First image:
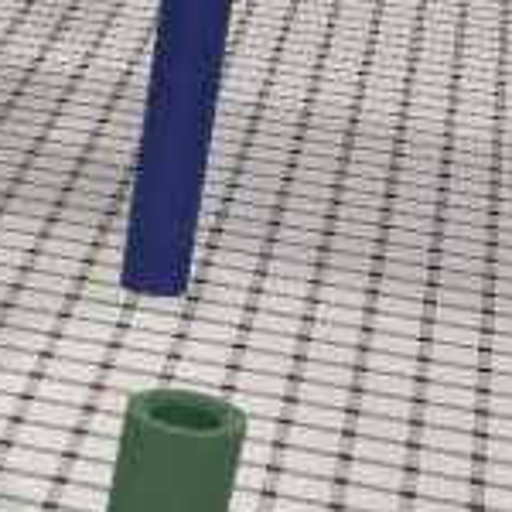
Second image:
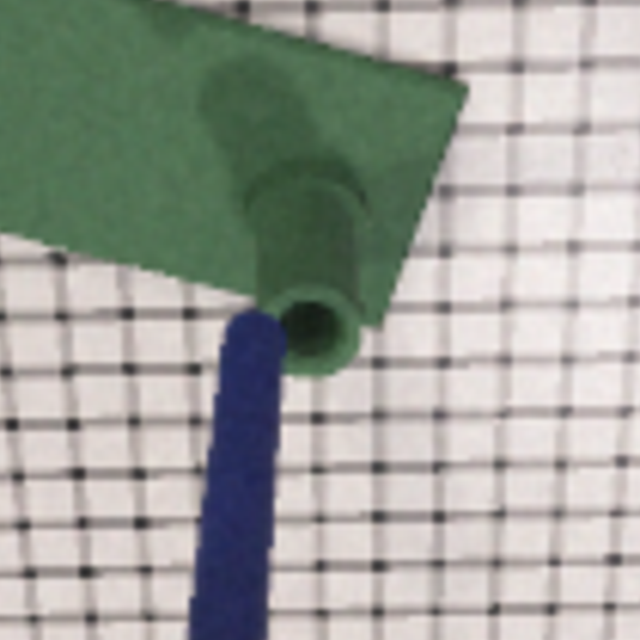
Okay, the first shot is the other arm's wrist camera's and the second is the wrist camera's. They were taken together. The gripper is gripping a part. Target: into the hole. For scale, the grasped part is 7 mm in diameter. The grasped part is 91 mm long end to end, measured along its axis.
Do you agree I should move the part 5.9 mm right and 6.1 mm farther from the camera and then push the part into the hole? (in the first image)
Not yet. That move goes the wrong way. Tilt the part's back end 2° right, pivoting on its tip. Shift the part 5.9 mm right and 6.1 mm closer to the camera. Then slide it straight in.
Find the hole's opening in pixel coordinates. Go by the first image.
(187, 412)
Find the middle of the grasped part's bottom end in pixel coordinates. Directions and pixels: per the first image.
(153, 285)
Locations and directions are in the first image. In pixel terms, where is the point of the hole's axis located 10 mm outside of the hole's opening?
(206, 322)
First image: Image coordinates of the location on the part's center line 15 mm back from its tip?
(174, 144)
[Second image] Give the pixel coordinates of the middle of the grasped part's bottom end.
(253, 338)
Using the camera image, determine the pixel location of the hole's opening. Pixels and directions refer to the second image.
(309, 333)
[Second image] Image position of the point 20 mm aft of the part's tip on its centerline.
(244, 438)
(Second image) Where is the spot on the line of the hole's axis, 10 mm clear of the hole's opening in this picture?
(311, 379)
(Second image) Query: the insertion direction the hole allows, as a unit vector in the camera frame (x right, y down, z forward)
[0.01, -0.53, 0.85]
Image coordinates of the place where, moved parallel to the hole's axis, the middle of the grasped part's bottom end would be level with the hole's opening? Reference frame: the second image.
(254, 289)
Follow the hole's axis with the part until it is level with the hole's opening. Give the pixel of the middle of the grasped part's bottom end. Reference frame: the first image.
(134, 381)
